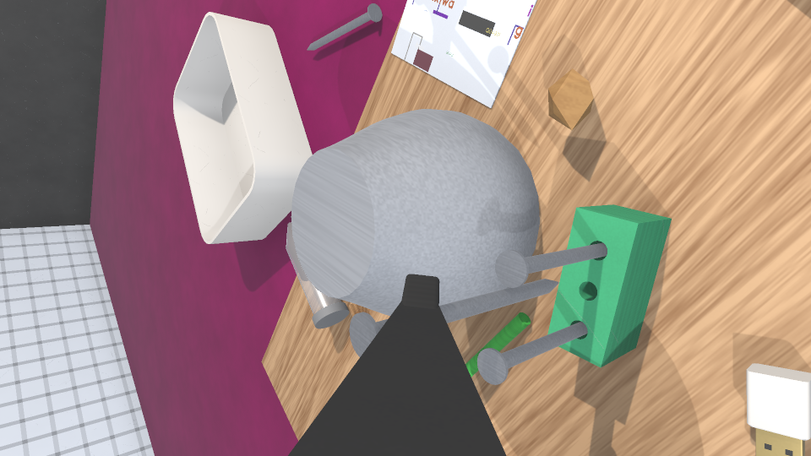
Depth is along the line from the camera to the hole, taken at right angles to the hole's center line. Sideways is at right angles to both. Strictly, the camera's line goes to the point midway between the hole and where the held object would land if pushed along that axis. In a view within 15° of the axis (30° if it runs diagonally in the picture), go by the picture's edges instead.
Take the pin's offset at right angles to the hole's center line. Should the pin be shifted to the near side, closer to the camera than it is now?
No
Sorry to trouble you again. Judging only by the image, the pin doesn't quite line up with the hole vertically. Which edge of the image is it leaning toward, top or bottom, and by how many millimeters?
Top, 5.6 mm
